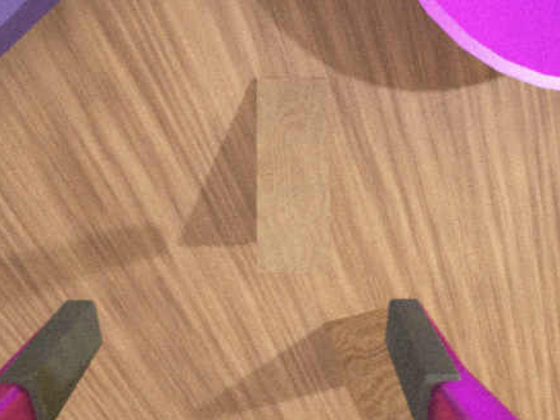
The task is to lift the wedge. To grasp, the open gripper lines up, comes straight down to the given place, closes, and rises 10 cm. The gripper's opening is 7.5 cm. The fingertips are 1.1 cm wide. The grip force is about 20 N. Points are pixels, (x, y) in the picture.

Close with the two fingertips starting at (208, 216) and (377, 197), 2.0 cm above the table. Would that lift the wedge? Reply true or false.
true
